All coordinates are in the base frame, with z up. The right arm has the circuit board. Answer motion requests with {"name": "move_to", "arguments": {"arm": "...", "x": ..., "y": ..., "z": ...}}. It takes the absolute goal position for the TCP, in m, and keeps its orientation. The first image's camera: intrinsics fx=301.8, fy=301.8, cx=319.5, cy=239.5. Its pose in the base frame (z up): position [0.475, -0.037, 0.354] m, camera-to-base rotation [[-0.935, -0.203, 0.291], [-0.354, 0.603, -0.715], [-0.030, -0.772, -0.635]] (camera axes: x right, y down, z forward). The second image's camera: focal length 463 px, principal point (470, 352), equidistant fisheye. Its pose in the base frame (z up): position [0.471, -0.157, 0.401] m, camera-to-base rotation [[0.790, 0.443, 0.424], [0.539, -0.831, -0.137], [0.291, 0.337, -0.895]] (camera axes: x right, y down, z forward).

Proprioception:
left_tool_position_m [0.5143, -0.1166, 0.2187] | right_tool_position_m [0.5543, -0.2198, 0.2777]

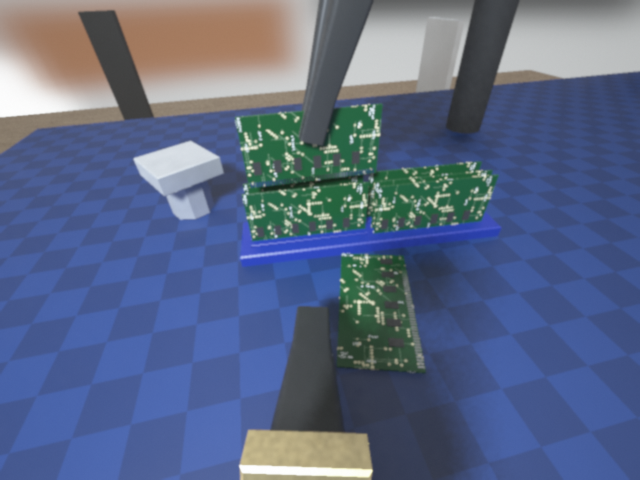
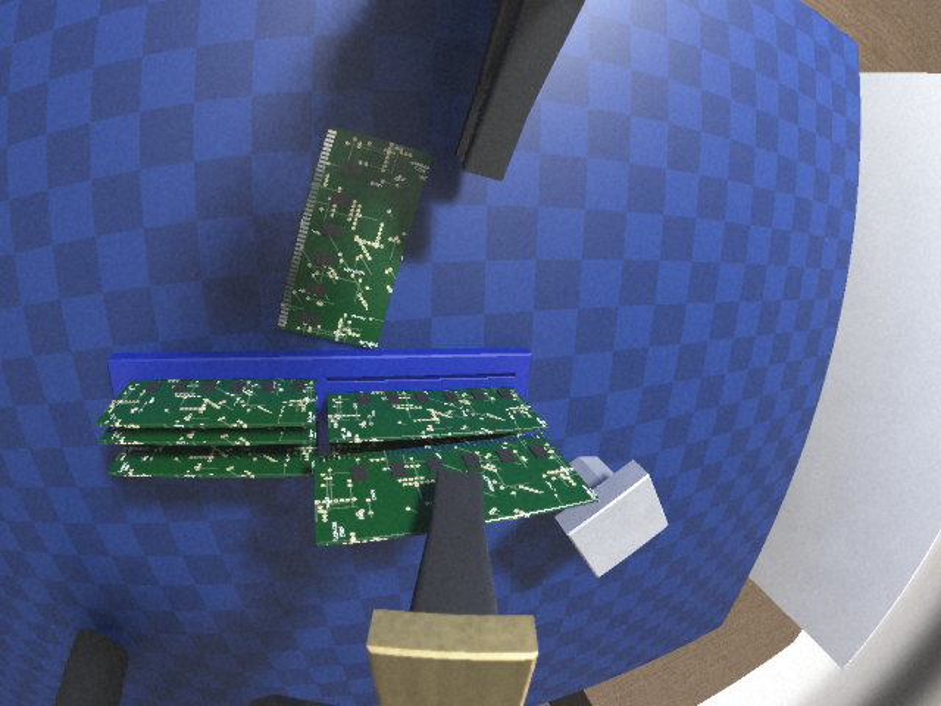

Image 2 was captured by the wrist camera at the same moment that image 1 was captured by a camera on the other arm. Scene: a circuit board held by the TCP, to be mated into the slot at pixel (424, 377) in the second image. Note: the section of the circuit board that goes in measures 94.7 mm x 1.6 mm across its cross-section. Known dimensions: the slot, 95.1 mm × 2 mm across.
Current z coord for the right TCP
0.2777
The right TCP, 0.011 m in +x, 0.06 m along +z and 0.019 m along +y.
{"name": "move_to", "arguments": {"arm": "right", "x": 0.5653, "y": -0.2008, "z": 0.3377}}
